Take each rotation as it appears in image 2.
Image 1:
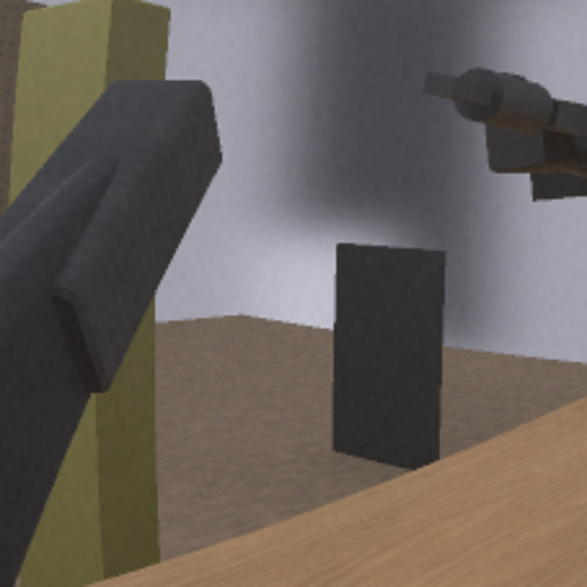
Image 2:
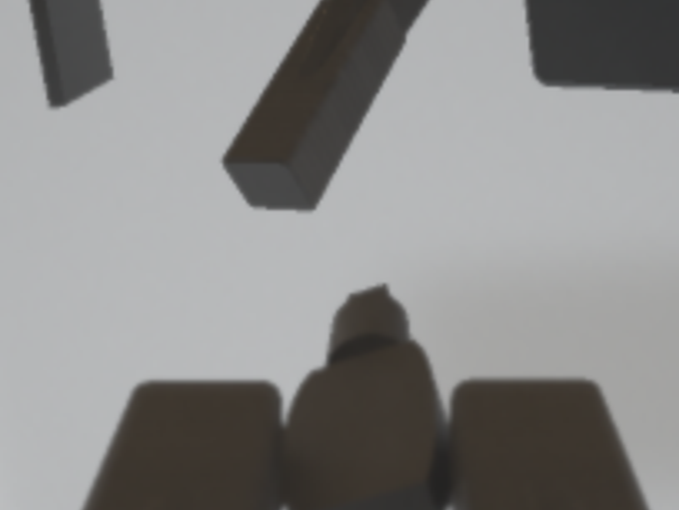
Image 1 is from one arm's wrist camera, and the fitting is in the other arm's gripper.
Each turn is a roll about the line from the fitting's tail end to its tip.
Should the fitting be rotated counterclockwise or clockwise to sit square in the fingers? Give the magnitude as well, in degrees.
18° clockwise
